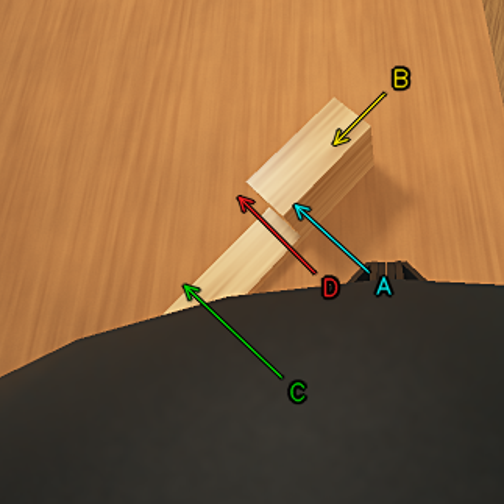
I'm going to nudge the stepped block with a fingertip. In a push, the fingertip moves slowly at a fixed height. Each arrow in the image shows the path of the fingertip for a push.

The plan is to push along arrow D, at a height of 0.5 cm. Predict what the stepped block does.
It slides, and turns clockwise by about 40° (seen from above).
